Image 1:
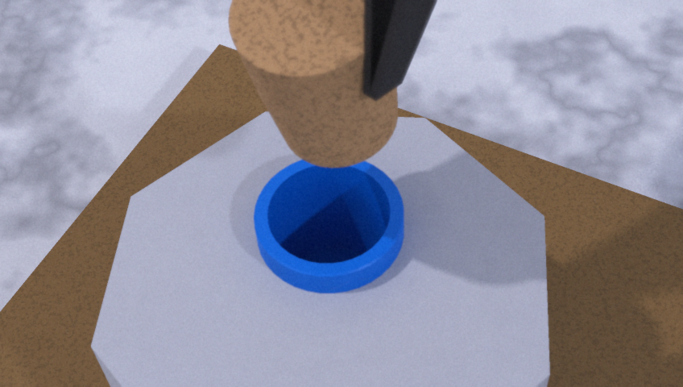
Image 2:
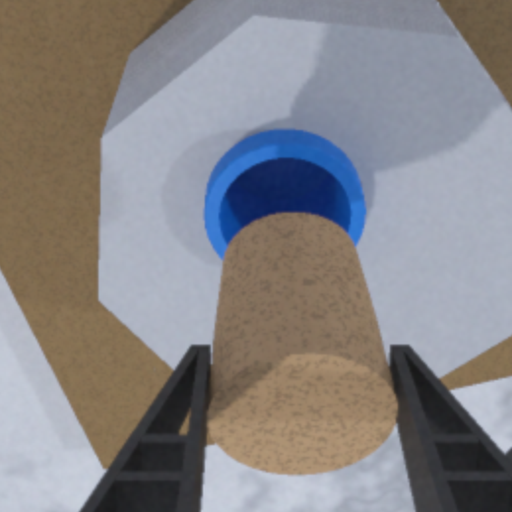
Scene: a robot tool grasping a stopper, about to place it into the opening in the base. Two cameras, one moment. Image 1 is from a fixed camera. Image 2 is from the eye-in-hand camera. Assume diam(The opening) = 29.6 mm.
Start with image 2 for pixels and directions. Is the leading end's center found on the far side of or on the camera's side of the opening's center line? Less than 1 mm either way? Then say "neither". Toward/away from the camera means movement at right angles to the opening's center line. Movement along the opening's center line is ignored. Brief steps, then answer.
Image 2: leading end at (290,265), opening at (285,217)
Image 1: leading end at (339,116), opening at (328,211)
Let g be the gap along the axis, d the offset away from image 2's camera, and s the offset to the right in image 2
s ≈ 0.3 mm
In image 2 it looks 9.2 mm out along the axis: 0.48 g + 0.88 d = 9.2
In image 1 it looks 20.6 mm out along the axis: 0.59 g - 0.58 d - 0.56 s = 20.6
Solving: g = 29.6 mm, d = -5.7 mm
Answer: camera's side
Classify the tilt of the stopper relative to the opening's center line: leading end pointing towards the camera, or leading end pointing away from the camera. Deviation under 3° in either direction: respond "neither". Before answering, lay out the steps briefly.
If it were straight, the stopper would be seen about 32° from end-on
It's seen about 42° from end-on
Its tail end leans 42 - 32 = 10° away from the camera, so its leading end points towards the camera
Answer: towards
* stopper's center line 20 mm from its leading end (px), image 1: (323,62)
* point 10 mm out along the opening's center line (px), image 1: (326,186)
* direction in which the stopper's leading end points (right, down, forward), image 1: [0.16, 0.48, 0.86]
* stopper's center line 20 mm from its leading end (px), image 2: (296,341)
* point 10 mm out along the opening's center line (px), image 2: (286,240)
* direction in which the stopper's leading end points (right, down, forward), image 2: [-0.03, -0.66, 0.75]
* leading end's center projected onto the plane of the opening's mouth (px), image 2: (284,195)
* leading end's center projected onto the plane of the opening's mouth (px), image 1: (344,197)
